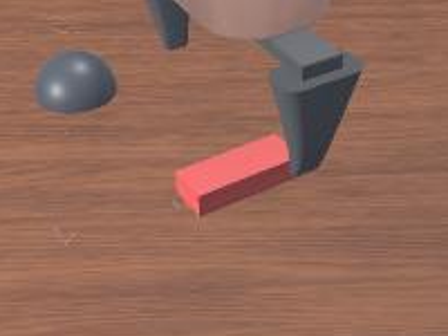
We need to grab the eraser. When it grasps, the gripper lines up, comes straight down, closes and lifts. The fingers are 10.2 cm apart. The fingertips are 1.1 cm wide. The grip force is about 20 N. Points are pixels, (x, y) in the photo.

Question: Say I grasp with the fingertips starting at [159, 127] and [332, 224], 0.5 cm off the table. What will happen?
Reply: It's held firmly, and lifts cleanly.
